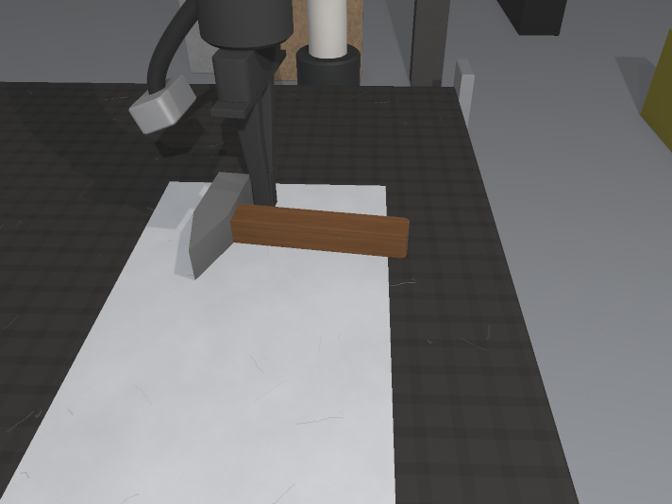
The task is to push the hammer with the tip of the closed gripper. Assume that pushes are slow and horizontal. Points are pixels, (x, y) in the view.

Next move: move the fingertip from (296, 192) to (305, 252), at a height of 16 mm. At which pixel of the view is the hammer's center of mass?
(228, 216)

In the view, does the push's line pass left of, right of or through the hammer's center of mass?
Right of it

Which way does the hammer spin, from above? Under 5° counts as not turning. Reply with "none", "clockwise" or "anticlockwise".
clockwise
